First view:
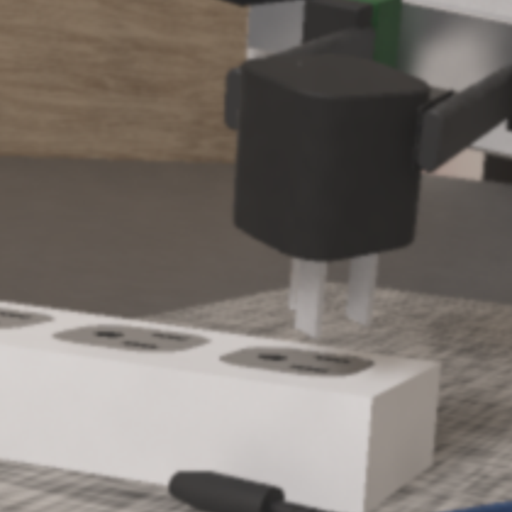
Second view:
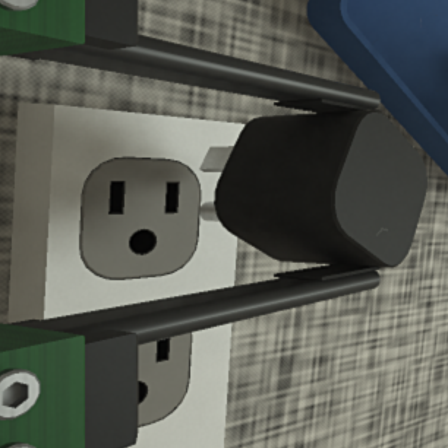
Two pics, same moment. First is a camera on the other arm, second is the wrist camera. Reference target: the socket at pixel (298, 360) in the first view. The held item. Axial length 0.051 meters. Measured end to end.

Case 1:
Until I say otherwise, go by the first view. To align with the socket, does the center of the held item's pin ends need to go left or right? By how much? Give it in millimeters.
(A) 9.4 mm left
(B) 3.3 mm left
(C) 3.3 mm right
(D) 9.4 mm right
B
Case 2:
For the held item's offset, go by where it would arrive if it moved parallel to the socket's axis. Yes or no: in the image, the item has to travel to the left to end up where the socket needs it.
Yes
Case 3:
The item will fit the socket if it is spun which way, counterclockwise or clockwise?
counterclockwise
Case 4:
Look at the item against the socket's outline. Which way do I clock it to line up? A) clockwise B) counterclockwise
B
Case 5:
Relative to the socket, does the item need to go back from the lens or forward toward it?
Back from the lens, 13.6 mm.
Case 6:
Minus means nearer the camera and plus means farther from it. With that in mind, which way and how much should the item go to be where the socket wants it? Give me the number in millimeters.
+13.6 mm
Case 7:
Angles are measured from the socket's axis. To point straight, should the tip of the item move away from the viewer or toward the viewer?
toward
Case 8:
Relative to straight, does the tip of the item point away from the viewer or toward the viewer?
away
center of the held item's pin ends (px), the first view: [317, 318]
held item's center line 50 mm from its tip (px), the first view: [337, 76]
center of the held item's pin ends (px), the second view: [216, 190]
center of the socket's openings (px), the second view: [144, 218]
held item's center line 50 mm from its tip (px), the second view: [384, 190]
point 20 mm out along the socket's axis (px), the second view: [184, 229]
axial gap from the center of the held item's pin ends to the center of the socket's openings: 11.7 mm
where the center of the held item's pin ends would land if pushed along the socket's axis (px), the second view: [192, 186]
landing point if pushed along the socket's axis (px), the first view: [313, 374]
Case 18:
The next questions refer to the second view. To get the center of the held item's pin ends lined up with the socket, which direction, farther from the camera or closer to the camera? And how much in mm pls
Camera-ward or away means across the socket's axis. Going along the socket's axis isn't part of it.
closer, 9.1 mm
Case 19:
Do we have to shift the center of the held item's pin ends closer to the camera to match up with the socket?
yes
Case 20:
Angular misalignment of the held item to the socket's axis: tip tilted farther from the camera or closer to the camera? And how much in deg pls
closer, 11 deg
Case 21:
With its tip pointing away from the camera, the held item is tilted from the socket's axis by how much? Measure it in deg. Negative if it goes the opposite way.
-11
